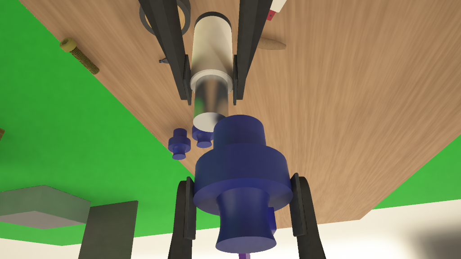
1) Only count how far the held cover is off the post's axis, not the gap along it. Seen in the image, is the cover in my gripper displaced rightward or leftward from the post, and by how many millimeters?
Rightward, 13.3 mm
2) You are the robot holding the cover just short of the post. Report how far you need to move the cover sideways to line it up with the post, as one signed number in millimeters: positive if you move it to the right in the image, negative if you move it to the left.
-13.3 mm
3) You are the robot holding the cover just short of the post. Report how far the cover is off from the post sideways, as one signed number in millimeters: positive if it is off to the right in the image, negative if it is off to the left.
+13.3 mm
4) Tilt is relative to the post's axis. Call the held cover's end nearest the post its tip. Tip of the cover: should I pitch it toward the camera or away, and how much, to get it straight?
Toward, 6°
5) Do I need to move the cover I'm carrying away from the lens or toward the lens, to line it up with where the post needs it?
I need to move it toward the lens.
